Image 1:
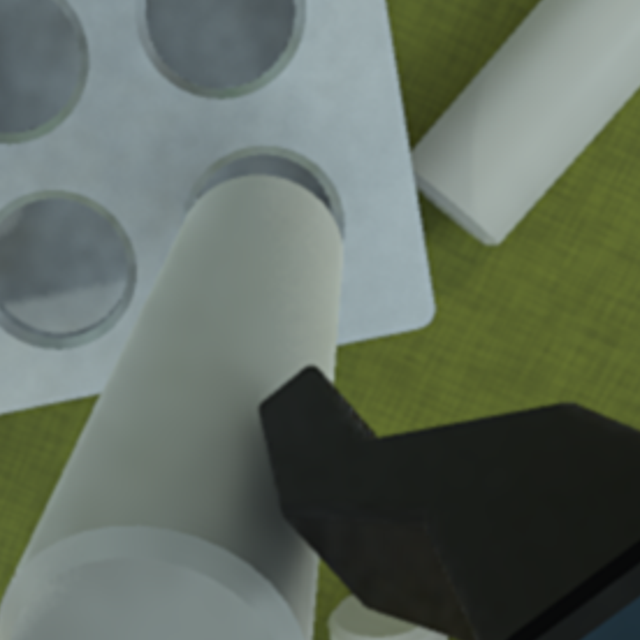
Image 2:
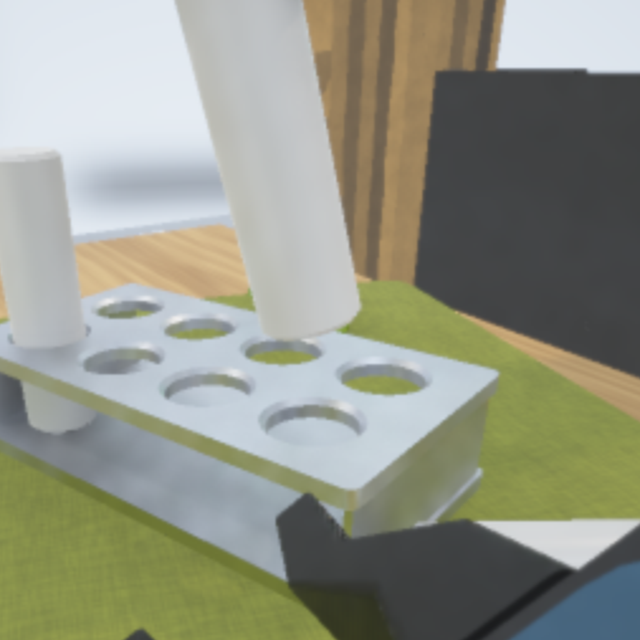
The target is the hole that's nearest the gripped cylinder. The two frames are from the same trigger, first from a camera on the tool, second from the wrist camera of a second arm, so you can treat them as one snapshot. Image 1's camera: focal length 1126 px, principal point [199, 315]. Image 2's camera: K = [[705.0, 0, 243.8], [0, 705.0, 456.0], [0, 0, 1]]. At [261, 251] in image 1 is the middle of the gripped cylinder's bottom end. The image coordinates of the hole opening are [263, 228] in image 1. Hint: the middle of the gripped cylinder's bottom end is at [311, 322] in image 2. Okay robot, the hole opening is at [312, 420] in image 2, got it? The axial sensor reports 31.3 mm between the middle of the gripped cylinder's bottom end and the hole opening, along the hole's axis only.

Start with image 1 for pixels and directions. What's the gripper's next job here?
Swing the gripped cylinder's back end 9 degrees right and 10 degrees up in the image, pivoting on its tip. Shift the gripped cylinder 3 mm right and 1 mm down in the image. Then guide it straight in.
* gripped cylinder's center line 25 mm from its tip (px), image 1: [246, 304]
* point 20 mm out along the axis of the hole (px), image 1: [270, 244]
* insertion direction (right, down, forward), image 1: [-0.02, -0.24, 0.97]
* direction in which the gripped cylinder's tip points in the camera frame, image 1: [0.14, -0.40, 0.90]
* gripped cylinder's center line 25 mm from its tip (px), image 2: [292, 239]
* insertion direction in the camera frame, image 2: [0.02, 0.87, 0.50]
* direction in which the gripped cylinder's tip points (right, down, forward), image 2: [0.26, 0.84, 0.47]
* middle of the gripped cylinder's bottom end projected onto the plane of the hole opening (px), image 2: [308, 416]
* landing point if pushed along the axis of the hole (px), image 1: [250, 224]
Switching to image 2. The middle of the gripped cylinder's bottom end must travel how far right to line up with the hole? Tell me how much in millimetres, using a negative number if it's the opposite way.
+1
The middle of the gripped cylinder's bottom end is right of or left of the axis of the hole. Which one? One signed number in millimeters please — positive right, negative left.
-1
